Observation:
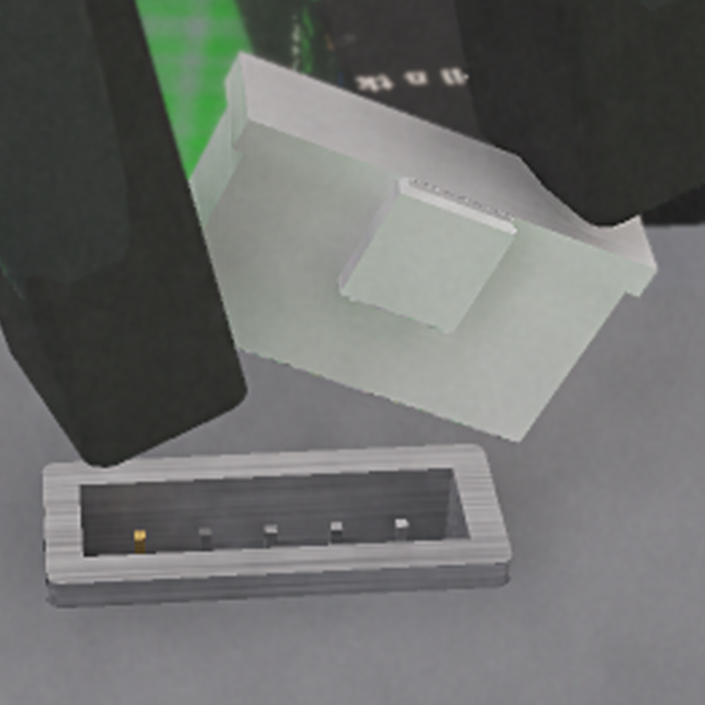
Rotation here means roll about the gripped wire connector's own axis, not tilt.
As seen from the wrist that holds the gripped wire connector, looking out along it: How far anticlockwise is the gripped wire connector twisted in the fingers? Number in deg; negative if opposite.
-25.9
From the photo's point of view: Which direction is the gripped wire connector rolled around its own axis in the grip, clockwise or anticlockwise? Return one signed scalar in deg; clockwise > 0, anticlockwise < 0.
25.9
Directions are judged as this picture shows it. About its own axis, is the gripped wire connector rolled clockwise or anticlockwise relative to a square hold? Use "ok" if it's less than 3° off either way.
clockwise
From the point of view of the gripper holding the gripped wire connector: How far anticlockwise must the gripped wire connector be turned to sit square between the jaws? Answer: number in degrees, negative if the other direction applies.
25.9
